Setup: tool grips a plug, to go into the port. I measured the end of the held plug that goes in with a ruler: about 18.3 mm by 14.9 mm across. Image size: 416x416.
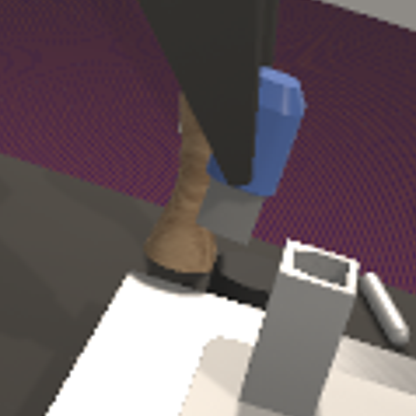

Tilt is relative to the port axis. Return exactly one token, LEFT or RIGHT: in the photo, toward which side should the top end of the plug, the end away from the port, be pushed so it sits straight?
LEFT

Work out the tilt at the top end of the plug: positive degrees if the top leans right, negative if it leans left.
+4°

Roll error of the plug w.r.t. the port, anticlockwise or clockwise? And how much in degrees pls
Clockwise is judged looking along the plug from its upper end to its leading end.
0°

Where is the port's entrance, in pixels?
(320, 266)

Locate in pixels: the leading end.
(224, 226)

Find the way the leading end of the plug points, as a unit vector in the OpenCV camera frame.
[-0.25, 0.85, 0.47]

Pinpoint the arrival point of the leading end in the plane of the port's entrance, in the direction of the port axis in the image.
(221, 236)
